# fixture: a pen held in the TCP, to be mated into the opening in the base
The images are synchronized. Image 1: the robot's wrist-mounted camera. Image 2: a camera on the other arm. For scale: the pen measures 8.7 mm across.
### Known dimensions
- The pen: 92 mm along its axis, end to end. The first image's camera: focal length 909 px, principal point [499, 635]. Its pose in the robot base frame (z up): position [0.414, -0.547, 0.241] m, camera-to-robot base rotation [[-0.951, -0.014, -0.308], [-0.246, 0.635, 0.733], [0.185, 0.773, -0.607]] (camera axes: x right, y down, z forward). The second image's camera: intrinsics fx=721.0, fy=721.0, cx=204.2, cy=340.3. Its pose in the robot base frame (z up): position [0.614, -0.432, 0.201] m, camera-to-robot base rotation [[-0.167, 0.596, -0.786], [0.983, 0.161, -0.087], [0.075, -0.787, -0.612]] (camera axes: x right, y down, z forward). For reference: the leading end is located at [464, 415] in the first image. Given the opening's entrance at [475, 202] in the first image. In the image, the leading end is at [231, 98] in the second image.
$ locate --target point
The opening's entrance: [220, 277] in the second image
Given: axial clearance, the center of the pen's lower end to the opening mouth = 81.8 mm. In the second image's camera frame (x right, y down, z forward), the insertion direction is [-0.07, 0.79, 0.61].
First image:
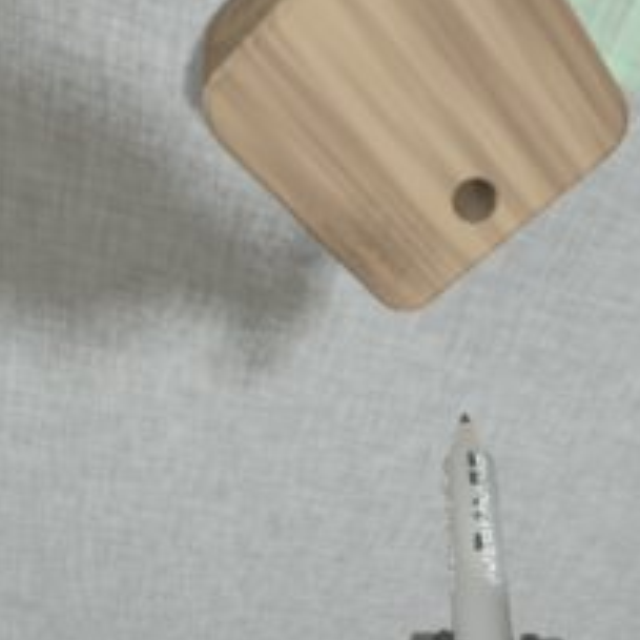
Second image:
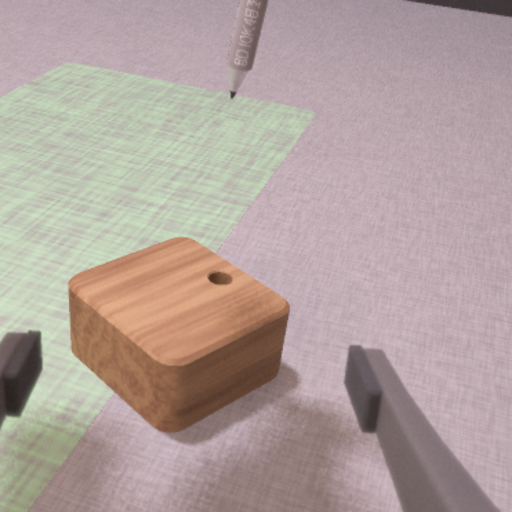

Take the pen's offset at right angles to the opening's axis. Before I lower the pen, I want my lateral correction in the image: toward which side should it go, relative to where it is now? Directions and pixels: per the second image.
The right.
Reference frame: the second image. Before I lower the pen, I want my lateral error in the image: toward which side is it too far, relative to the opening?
The left.
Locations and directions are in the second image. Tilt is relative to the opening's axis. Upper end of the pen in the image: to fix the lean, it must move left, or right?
left
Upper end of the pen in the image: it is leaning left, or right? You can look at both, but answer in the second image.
right
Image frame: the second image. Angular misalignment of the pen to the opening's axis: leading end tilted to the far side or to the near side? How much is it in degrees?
5° to the far side
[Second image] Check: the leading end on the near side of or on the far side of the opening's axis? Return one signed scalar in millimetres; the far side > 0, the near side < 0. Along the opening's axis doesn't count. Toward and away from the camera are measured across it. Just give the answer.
-16
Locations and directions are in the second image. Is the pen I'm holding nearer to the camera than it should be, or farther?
It's nearer than it should be.
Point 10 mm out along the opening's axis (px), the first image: [483, 224]
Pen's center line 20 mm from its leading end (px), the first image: [471, 505]
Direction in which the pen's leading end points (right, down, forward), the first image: [-0.08, -0.84, 0.53]
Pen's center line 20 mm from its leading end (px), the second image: [245, 39]
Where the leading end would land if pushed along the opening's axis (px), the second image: [212, 298]
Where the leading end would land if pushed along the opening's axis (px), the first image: [405, 186]
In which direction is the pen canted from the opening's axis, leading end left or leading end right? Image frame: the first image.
Right
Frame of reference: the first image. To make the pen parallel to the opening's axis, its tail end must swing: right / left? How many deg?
7° right
